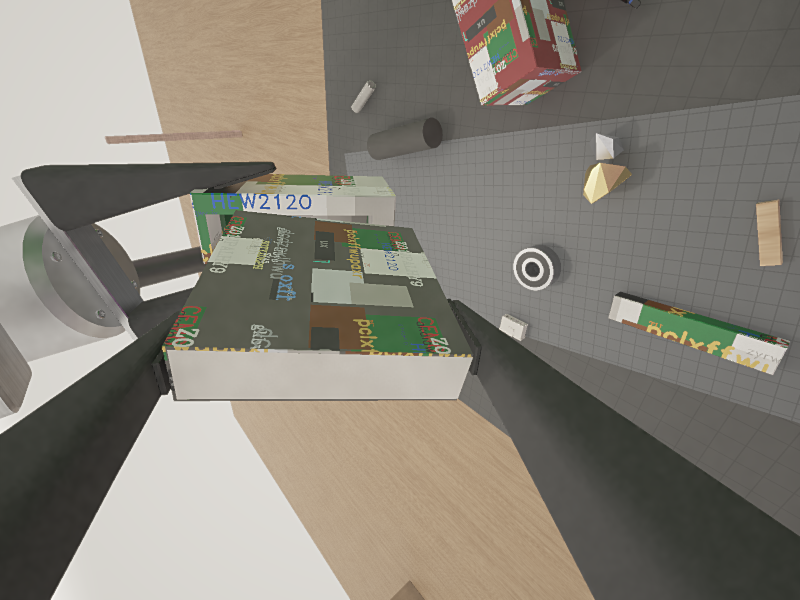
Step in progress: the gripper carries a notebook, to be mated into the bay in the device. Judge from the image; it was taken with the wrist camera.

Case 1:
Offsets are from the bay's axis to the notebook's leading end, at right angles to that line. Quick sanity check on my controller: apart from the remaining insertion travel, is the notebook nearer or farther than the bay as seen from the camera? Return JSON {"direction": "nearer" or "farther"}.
{"direction": "nearer"}

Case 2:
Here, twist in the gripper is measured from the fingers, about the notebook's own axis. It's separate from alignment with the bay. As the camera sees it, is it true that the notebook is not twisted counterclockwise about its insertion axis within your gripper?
Yes

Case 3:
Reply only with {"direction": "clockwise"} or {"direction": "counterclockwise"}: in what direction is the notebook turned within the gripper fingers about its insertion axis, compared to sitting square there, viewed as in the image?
{"direction": "clockwise"}

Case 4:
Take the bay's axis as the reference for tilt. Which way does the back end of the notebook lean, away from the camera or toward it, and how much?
Away from the camera, 6 degrees.

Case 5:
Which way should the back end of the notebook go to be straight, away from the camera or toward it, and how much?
Toward the camera, 6 degrees.

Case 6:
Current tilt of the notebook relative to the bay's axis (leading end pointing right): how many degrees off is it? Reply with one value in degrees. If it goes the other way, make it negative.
-1

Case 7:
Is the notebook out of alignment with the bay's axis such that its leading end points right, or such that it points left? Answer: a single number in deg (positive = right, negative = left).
-1

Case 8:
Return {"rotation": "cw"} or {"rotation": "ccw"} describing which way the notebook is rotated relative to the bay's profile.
{"rotation": "cw"}

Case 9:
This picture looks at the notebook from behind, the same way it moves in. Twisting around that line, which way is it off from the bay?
Clockwise.
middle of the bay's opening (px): (293, 234)
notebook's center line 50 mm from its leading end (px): (327, 294)
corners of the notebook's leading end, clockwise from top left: (235, 209), (412, 227), (405, 262), (238, 249)
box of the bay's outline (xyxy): [205, 214, 372, 253]
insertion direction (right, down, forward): [-0.16, -0.47, 0.87]
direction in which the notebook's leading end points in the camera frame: [-0.15, -0.55, 0.82]
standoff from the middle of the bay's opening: 18.3 mm
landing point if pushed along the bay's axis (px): (326, 227)
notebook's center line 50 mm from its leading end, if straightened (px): (327, 282)
